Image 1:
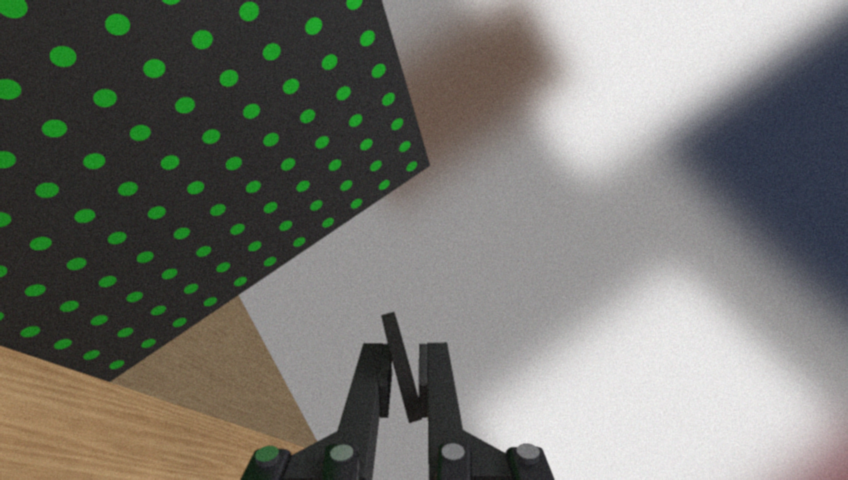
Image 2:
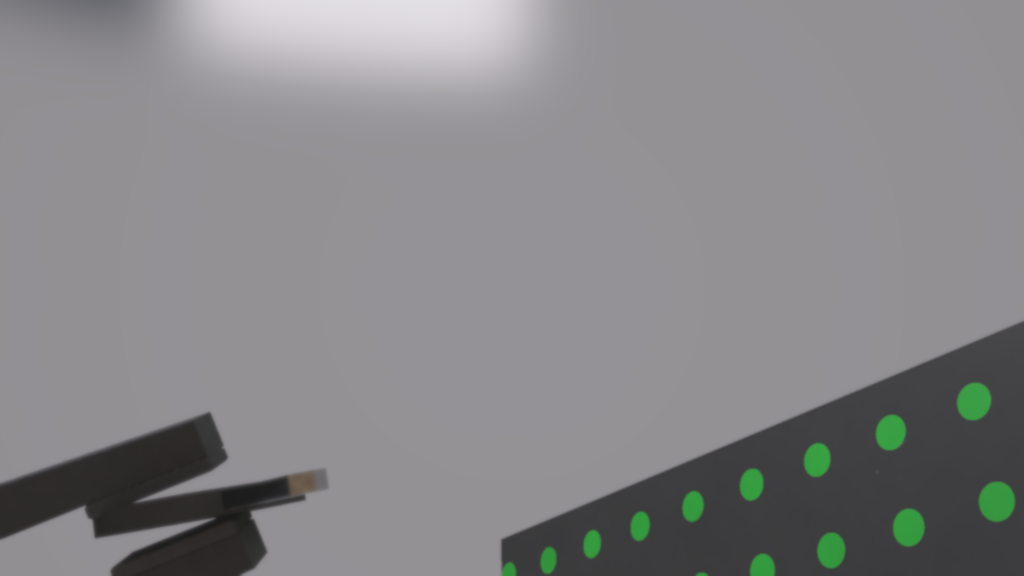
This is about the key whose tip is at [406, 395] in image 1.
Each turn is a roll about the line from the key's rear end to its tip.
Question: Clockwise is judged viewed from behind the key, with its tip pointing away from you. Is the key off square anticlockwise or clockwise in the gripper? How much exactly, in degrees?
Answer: 16° anticlockwise
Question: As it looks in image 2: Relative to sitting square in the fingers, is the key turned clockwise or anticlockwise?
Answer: Clockwise
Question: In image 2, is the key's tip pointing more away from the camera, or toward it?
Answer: Toward
